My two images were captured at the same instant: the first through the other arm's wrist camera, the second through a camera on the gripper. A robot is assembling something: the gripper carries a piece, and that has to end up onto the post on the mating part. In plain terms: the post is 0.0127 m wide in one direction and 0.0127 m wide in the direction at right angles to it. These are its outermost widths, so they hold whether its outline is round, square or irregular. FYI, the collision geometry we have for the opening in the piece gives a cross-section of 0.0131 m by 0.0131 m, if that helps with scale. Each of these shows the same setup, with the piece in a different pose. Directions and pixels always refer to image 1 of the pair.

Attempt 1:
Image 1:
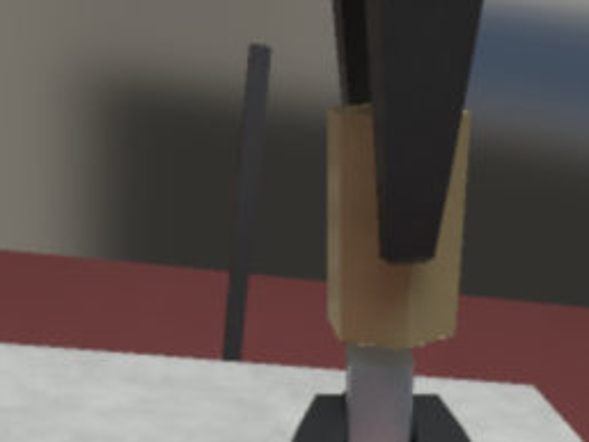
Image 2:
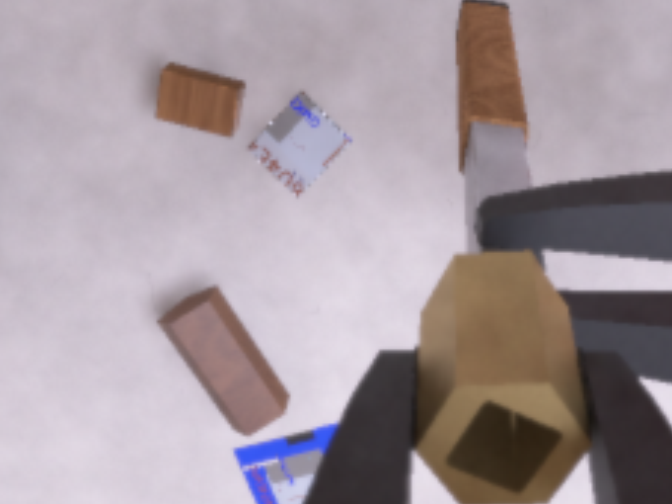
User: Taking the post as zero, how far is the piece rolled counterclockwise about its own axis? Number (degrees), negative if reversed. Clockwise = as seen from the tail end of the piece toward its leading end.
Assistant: -20
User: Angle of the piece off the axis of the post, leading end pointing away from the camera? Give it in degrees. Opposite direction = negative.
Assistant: 0

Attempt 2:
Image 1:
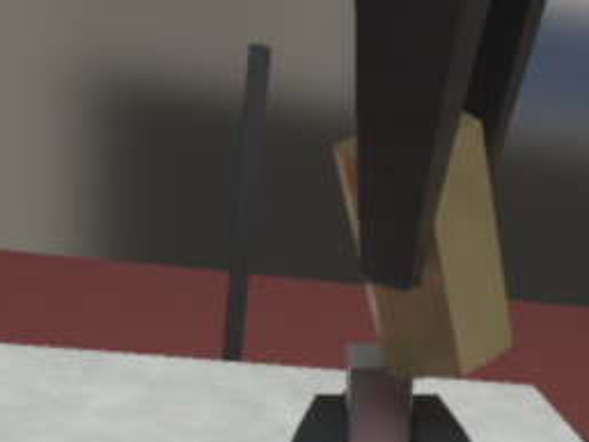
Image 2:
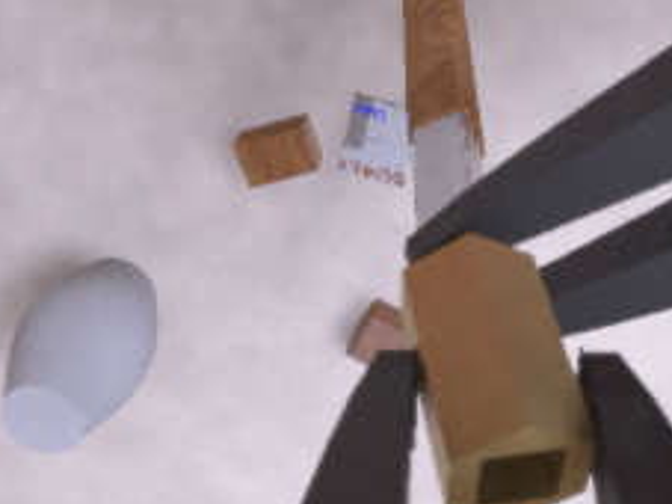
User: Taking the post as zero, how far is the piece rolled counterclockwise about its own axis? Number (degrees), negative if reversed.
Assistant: -23
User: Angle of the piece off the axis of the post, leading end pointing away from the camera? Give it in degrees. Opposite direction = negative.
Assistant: +5

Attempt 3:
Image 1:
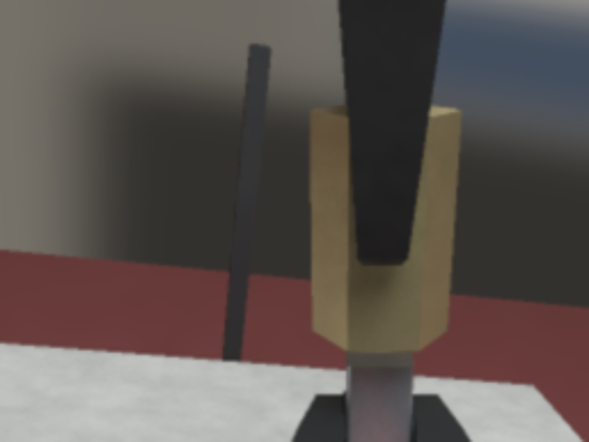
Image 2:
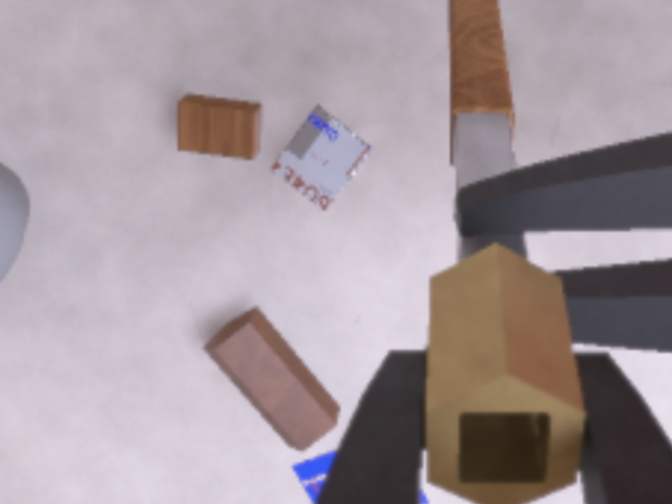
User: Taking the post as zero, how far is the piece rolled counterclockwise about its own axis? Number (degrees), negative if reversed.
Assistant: 0
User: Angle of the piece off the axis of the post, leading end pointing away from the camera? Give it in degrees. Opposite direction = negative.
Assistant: 0

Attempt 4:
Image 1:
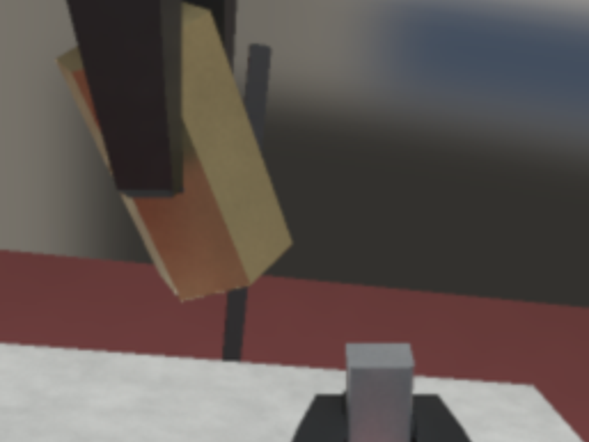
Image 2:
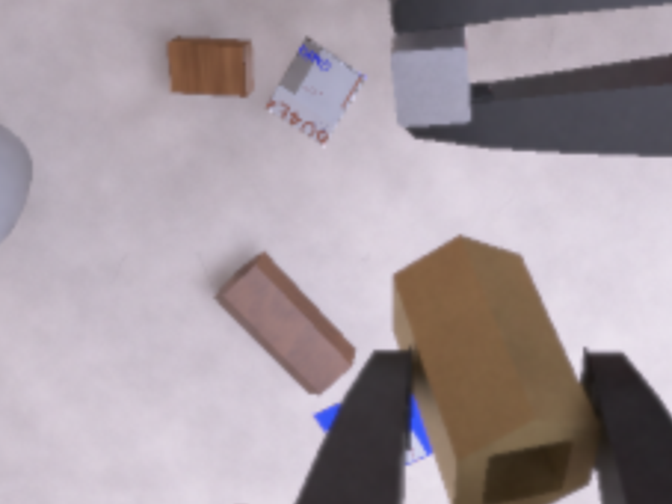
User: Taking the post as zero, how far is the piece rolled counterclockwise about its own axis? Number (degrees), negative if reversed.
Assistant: -5
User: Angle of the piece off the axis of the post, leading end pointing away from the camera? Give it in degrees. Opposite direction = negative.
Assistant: +14
